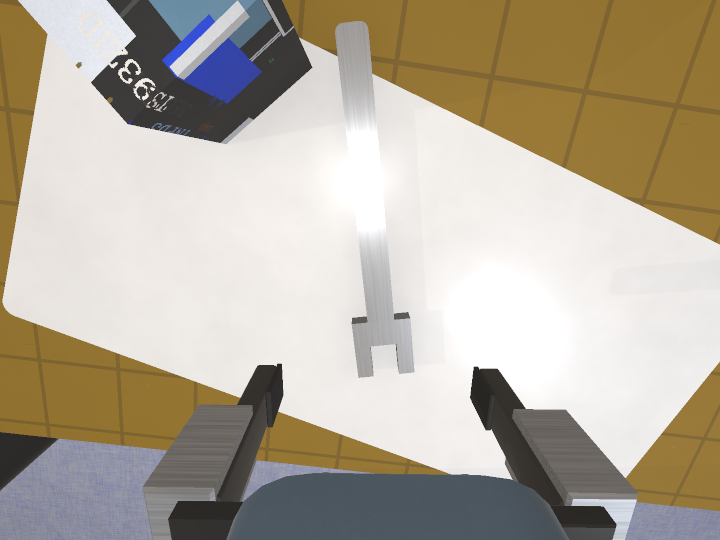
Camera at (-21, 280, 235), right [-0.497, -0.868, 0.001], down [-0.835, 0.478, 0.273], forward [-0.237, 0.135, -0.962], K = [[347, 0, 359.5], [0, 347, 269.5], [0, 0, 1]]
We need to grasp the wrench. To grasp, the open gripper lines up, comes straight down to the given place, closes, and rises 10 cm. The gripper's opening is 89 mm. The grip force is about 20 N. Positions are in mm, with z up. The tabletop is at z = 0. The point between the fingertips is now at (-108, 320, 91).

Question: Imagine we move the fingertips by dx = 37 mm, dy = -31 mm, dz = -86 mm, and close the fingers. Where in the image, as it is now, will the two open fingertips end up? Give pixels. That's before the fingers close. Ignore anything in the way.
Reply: (317, 244) and (450, 246)

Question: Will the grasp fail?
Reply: No
